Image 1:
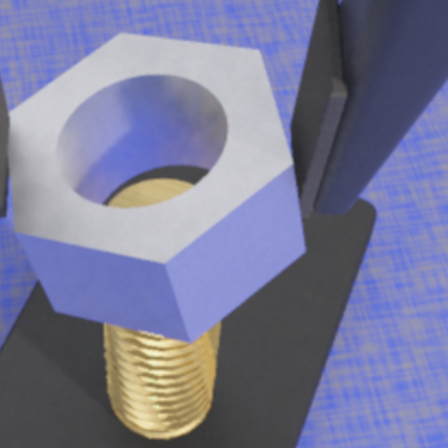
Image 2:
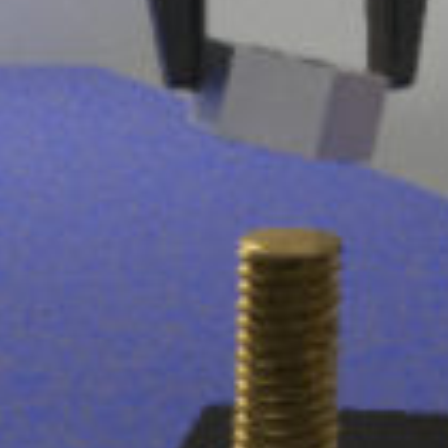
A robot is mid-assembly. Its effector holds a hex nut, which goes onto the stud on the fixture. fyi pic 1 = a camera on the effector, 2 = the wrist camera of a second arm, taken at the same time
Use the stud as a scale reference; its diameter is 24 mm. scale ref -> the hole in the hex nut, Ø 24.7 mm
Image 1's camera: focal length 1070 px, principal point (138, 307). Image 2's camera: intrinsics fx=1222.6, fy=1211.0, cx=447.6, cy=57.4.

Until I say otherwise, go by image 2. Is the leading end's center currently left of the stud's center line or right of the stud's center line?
Left
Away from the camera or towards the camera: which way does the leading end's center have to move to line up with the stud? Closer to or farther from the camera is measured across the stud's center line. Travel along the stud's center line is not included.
Towards
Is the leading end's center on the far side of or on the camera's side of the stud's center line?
Far side
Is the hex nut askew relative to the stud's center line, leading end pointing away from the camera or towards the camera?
Towards
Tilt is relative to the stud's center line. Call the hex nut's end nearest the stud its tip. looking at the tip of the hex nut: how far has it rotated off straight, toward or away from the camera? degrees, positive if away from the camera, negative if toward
-2°
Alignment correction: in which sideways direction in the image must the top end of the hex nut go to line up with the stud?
Left
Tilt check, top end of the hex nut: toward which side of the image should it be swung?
Left
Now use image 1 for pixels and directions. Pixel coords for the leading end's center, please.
(168, 225)
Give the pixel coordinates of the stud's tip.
(163, 226)
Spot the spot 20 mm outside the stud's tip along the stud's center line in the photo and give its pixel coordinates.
(164, 152)
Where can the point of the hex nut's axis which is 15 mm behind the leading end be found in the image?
(148, 163)
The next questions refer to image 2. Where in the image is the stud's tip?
(291, 238)
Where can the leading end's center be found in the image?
(277, 141)
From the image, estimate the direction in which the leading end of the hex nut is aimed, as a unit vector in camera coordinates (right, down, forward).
[-0.23, 0.97, 0.02]
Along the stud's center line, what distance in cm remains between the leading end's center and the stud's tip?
2.0 cm
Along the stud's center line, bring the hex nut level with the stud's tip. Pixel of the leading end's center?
(275, 224)
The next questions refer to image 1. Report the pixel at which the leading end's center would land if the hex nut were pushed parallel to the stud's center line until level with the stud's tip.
(166, 295)
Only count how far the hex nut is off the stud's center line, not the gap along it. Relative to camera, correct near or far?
Far
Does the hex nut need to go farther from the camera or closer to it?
Farther from the camera, by 15 mm.
